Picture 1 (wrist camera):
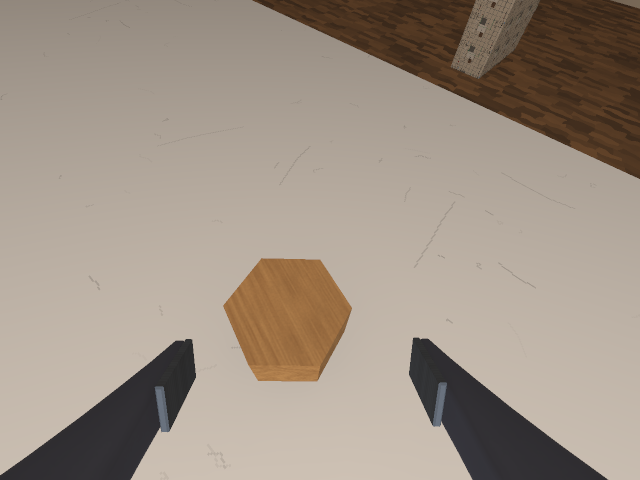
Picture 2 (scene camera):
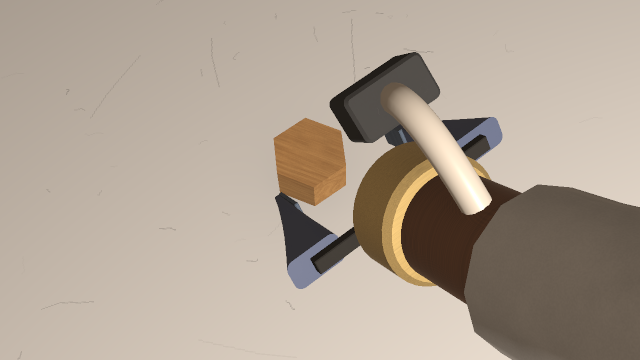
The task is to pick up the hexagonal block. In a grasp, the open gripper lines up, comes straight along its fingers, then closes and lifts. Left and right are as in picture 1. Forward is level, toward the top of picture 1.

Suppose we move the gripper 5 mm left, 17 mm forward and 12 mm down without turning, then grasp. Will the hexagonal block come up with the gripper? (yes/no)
yes

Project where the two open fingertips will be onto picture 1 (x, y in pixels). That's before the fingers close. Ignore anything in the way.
(198, 321) and (382, 320)

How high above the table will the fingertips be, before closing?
15 mm

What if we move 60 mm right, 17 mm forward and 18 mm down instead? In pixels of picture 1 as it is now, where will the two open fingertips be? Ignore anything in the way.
(362, 329) and (531, 328)

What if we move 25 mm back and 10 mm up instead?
(162, 447) and (435, 441)
